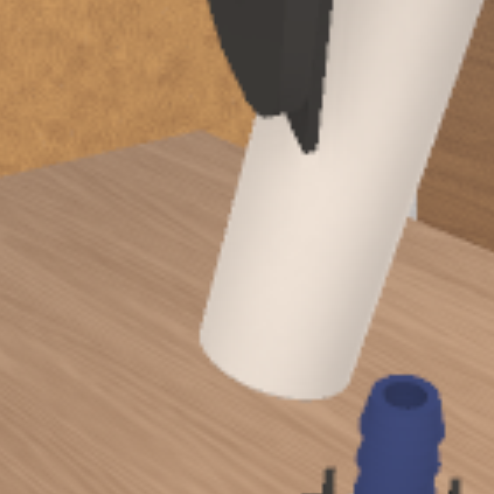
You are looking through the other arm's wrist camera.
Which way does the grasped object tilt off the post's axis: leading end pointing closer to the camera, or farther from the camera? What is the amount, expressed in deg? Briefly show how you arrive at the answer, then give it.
If it were straight, the grasped object would be seen about 54° from end-on
It's seen about 60° from end-on
Its rear end leans 60 - 54 = 6° farther from the camera, so its leading end points closer to the camera
Answer: closer, 6 degrees
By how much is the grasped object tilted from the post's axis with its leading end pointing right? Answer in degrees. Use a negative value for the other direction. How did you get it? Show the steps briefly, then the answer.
Leading end at (275, 356)
20 mm back along its center line: (344, 131)
If it were straight, that would be at (279, 129)
The difference has a component of 64.1 px right
At about 13.69 px/mm, that's 64.1 / 13.69 = 4.7 mm
Its rear end leans asin(4.7 / 20) = 14° that way, so its leading end points left
Answer: -14
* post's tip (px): (405, 395)
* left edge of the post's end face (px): (370, 392)
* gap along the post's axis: 3.4 mm
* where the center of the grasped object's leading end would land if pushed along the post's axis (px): (275, 388)
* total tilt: 15 degrees
